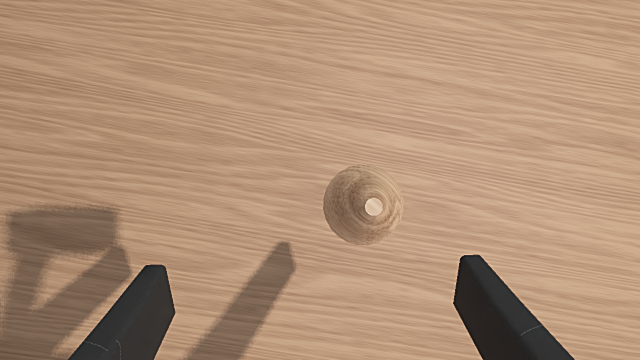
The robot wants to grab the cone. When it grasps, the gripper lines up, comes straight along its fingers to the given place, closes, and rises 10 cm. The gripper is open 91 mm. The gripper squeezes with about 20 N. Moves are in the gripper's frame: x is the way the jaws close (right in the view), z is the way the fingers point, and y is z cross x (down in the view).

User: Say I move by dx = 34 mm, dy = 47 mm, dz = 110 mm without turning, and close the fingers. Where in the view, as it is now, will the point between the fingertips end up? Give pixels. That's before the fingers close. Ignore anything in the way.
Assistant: [367, 232]

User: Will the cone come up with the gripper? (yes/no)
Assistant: no
